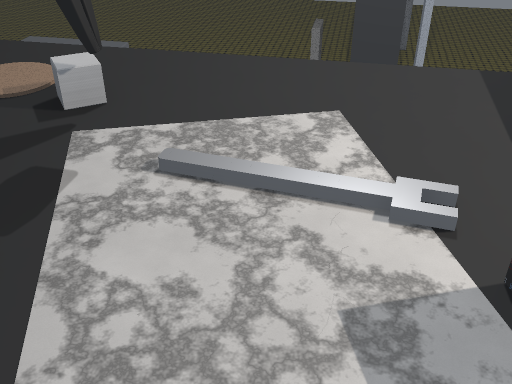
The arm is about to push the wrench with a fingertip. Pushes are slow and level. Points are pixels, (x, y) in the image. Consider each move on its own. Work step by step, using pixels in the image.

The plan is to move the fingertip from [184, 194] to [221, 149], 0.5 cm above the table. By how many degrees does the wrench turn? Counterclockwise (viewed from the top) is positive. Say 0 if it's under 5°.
Center of mass: [312, 183]
Looking along the push, its line passes 8.5 cm left of the center of mass.
Pushing on the left turns it clockwise.
Answer: -19

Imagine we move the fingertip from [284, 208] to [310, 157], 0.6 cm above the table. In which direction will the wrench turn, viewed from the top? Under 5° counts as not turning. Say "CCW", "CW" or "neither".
Center of mass: [312, 183]
Looking along the push, its line passes 1.1 cm left of the center of mass.
Pushing on the left turns it clockwise.
Answer: CW
